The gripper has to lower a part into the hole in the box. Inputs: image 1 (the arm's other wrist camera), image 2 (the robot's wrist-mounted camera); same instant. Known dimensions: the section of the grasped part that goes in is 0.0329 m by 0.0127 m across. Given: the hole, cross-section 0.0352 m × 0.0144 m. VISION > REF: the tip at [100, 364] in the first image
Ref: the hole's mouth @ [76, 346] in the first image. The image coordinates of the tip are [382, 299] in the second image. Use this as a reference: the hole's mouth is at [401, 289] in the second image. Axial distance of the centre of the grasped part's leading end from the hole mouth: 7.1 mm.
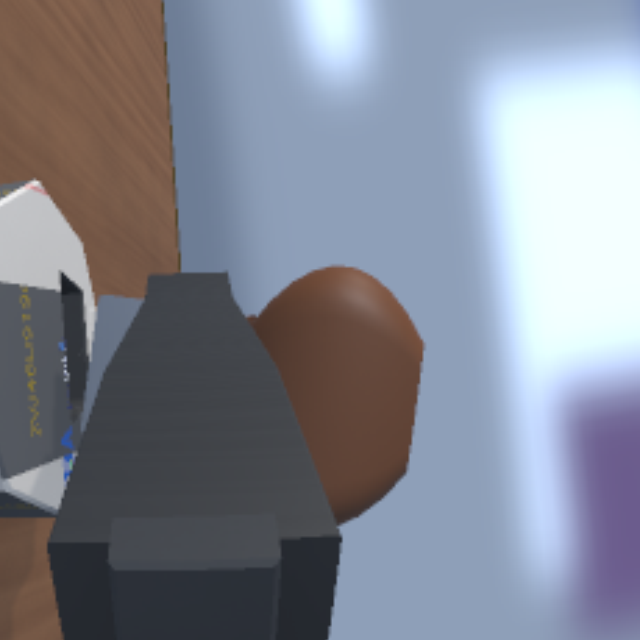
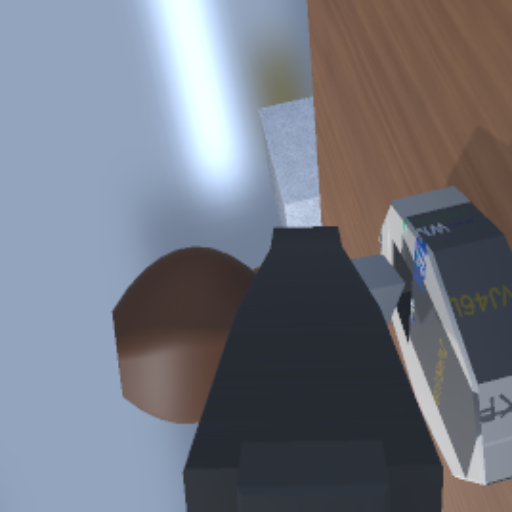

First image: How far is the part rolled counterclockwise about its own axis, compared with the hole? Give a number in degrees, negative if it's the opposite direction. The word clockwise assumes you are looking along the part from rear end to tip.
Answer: -2

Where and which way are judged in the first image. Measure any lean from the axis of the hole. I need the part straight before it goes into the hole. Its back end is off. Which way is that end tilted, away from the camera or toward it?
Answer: Toward the camera.

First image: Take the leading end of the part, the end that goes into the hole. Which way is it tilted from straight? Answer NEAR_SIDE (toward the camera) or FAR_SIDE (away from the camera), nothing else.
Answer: FAR_SIDE

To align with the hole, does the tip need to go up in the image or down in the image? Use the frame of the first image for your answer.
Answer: up

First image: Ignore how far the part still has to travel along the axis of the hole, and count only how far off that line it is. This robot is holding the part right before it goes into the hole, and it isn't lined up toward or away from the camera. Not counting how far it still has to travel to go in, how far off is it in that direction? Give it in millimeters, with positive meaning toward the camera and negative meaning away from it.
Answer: +4.5 mm

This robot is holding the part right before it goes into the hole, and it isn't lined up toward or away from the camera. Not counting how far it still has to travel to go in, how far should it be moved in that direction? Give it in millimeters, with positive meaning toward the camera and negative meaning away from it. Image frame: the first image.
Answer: -4.5 mm
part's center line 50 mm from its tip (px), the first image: [309, 396]
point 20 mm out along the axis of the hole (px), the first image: [155, 339]
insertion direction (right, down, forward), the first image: [-0.97, 0.13, 0.21]
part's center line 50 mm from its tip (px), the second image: [209, 335]
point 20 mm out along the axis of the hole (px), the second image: [335, 306]
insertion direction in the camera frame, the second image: [0.97, -0.22, 0.08]
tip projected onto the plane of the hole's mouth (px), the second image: [406, 293]
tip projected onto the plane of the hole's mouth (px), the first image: [72, 366]

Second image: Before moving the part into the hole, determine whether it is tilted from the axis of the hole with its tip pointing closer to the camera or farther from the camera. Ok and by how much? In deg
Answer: farther, 14°

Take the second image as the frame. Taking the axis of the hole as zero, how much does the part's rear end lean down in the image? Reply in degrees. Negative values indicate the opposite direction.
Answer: -2
